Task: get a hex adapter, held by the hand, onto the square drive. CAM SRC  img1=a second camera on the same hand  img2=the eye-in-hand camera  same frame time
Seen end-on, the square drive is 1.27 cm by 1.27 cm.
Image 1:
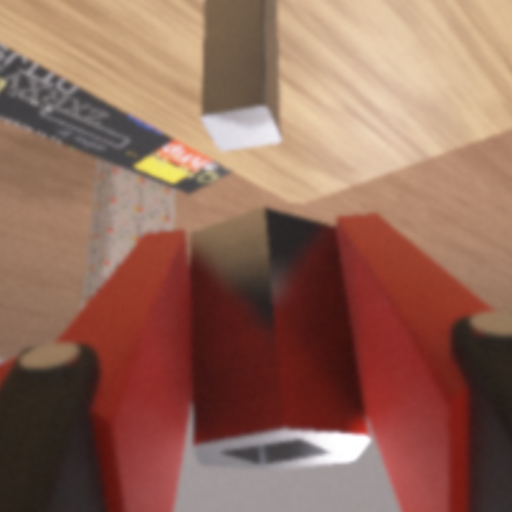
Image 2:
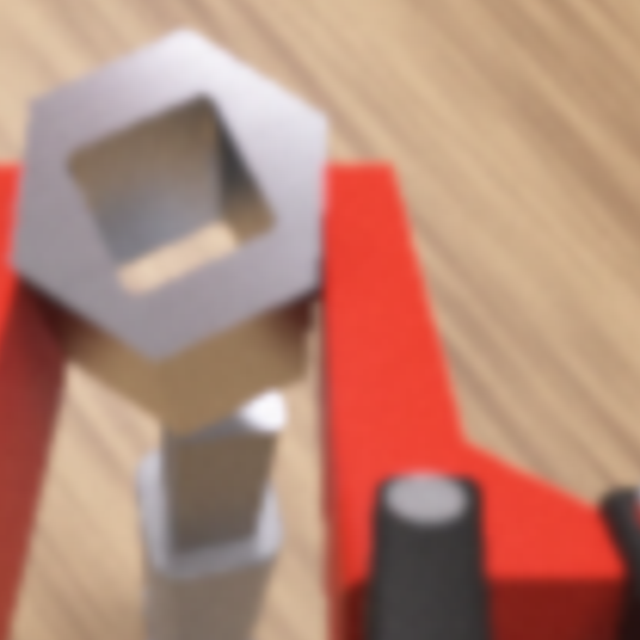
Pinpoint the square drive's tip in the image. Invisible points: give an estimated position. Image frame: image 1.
[242, 129]
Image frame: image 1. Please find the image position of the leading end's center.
[261, 249]
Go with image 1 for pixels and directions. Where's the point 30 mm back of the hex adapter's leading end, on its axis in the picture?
[276, 423]
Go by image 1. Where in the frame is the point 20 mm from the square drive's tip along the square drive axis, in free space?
[241, 225]
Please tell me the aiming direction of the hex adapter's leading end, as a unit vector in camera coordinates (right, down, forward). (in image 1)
[-0.03, -0.86, 0.51]
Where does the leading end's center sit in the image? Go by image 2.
[193, 303]
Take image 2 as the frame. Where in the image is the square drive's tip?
[220, 384]
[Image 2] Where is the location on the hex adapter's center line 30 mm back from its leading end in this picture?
[174, 207]
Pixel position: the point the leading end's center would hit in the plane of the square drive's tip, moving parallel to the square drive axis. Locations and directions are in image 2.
[190, 384]
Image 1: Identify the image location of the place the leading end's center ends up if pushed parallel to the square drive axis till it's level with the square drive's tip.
[260, 128]
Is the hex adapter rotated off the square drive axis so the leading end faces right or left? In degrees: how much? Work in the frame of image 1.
left, 3°
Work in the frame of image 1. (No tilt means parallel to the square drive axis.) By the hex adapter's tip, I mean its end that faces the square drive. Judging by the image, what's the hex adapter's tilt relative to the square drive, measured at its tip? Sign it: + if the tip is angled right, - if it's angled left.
-3°
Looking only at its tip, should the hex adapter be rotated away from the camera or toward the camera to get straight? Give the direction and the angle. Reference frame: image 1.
Toward the camera, 7°
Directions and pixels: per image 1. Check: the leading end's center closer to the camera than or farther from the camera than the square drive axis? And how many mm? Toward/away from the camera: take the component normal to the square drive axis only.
0 mm
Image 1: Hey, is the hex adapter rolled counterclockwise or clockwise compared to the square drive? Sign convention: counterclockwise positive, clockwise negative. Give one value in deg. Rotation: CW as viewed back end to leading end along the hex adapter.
+14
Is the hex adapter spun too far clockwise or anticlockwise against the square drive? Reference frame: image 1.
anticlockwise
